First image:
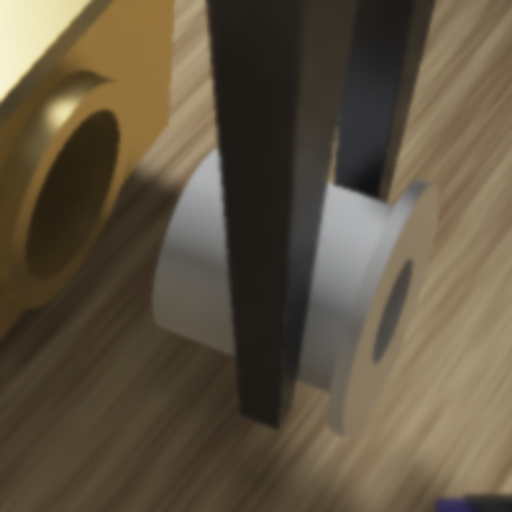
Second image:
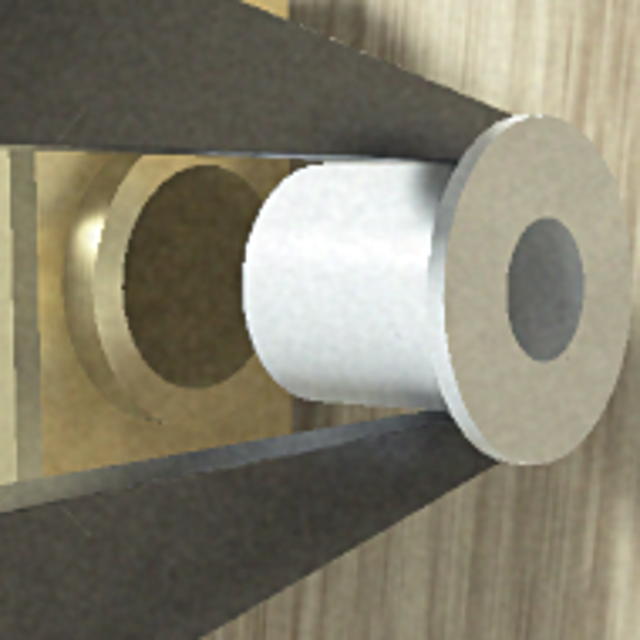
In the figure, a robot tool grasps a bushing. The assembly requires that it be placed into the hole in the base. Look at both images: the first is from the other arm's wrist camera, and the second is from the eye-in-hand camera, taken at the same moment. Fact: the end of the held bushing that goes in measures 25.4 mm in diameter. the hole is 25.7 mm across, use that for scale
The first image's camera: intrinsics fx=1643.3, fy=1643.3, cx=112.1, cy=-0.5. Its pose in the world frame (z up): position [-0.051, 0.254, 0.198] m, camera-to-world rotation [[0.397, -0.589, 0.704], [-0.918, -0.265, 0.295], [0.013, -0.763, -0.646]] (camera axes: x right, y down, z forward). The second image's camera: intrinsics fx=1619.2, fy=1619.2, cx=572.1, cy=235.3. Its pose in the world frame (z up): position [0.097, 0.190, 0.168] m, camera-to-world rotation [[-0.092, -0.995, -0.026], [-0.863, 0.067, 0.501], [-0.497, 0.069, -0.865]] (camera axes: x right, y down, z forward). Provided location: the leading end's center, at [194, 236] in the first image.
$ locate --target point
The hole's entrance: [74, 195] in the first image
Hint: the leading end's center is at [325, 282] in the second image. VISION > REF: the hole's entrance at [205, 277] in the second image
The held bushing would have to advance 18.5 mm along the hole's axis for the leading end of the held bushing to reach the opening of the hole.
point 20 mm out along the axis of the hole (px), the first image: [202, 250]
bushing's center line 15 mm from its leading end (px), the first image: [297, 275]
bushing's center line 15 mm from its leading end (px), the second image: [438, 286]
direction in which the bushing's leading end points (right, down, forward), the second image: [-0.85, -0.01, 0.52]
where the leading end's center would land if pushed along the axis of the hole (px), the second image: [196, 272]
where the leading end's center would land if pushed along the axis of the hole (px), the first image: [76, 185]
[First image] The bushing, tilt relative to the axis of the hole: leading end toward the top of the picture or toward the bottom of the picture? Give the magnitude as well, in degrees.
2.7 degrees down
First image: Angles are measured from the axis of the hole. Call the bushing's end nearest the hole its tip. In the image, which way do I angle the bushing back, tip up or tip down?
Tip up
